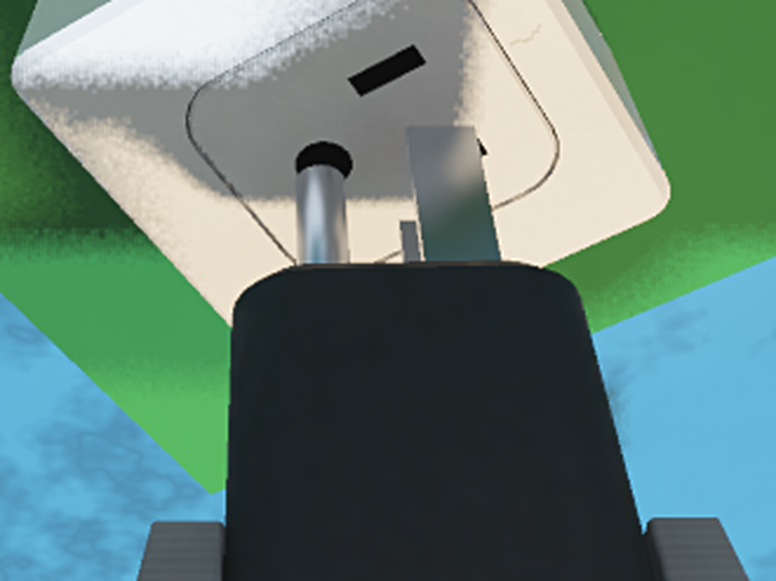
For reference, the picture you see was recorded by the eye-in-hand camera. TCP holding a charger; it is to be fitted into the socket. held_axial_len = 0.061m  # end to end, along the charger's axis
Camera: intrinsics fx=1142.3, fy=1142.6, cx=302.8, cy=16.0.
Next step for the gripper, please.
Swing the charger's back end 8° to the near side, pivoting on its leading end. Turn it 32° counterclockwise, as seen from its back end. Shift the charger 0.8 mm to the near side. Then push it straight in.
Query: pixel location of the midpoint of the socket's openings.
[374, 139]
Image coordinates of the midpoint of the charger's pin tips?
[381, 178]
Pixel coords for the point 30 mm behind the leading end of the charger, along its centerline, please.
[411, 470]
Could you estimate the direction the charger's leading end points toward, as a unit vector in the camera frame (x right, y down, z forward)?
[-0.02, -0.62, 0.79]
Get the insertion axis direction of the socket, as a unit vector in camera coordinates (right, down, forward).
[0.00, -0.51, 0.86]
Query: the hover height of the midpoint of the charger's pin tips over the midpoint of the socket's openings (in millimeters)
5.2 mm
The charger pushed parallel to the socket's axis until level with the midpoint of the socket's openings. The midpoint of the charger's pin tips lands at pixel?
[377, 145]
